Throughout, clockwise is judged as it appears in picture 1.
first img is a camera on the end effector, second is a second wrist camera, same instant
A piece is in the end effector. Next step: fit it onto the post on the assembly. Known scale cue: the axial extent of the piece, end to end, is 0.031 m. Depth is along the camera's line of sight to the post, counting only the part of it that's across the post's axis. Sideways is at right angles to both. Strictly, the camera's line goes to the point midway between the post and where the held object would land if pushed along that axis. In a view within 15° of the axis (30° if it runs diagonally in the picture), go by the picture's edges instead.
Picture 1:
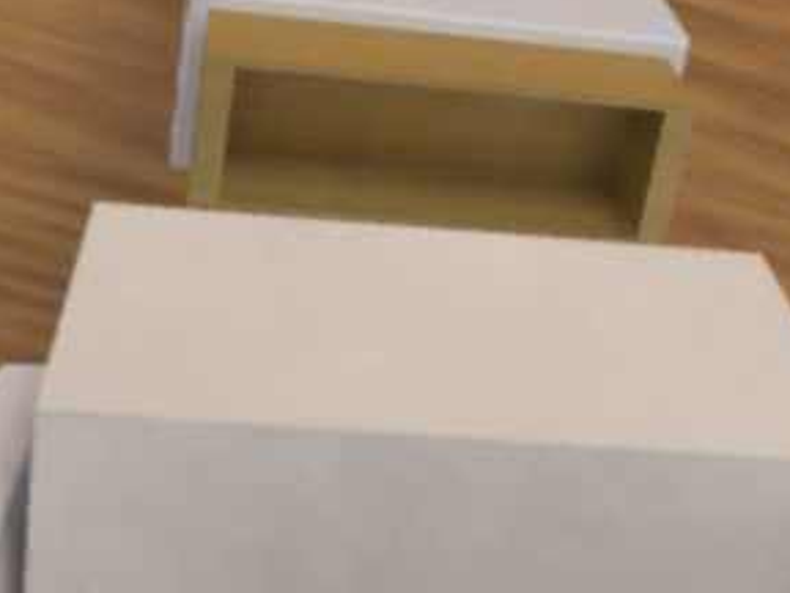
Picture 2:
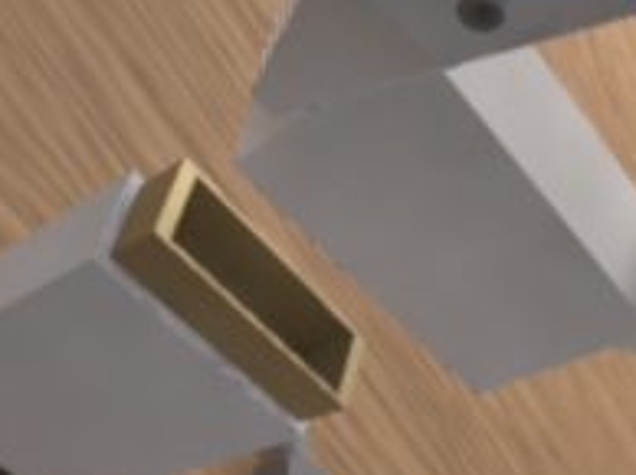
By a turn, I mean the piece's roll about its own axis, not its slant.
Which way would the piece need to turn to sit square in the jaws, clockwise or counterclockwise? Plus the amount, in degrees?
7° counterclockwise

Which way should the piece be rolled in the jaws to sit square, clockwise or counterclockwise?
counterclockwise
